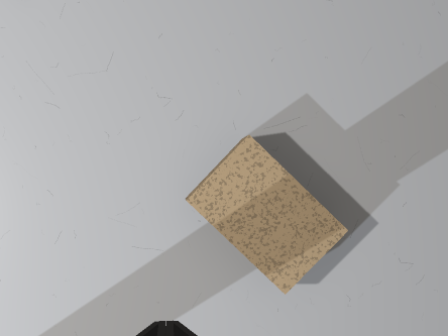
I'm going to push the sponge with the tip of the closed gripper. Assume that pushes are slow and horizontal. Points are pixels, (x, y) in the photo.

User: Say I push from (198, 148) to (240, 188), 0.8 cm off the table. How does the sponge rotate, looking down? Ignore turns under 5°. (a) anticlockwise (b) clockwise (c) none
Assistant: c
